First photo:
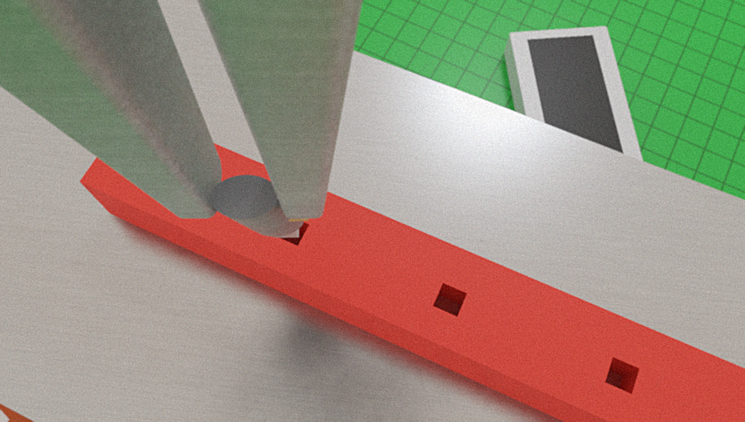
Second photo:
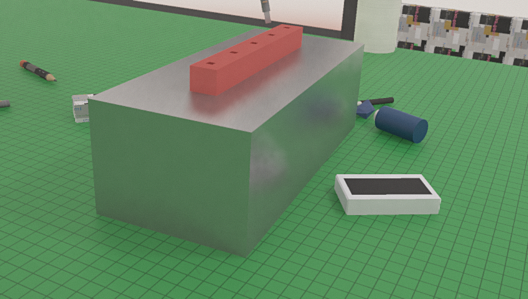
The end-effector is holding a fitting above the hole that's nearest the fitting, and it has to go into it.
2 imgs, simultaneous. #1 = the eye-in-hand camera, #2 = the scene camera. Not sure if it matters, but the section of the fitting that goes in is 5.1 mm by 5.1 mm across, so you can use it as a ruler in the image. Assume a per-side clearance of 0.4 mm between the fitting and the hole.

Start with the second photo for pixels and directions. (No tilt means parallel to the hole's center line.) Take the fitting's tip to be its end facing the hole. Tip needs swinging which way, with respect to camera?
Away from the camera.
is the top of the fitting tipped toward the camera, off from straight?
no
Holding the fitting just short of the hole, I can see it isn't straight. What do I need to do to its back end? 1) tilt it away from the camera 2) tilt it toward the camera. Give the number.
2
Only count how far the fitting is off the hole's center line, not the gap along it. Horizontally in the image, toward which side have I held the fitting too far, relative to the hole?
The left.
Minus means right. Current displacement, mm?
3.2 mm
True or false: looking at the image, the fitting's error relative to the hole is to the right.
False
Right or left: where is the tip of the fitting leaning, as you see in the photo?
right
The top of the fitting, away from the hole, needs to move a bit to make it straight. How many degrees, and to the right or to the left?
13° to the right
